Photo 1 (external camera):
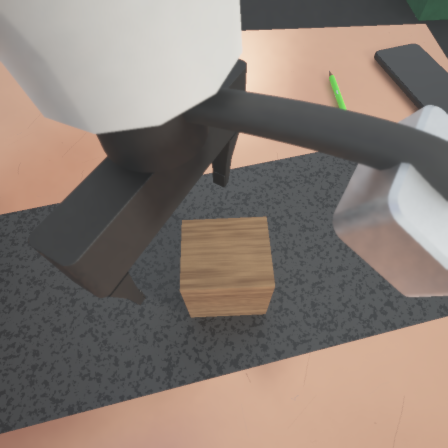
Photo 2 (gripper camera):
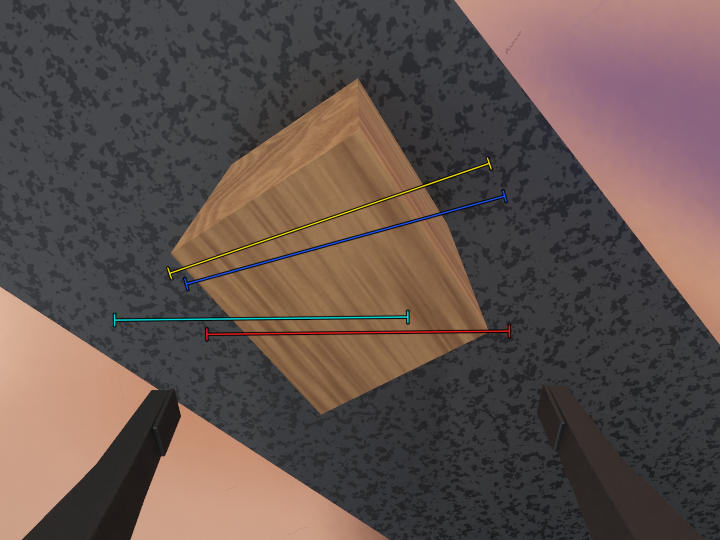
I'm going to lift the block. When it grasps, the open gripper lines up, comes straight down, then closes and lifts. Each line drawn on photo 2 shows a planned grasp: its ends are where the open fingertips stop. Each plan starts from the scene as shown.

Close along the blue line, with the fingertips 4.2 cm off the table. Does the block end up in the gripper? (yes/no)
yes

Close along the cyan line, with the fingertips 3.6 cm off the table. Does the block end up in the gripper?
No.

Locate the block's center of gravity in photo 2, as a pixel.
(340, 235)

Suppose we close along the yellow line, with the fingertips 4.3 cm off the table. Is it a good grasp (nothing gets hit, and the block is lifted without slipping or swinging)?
Yes.
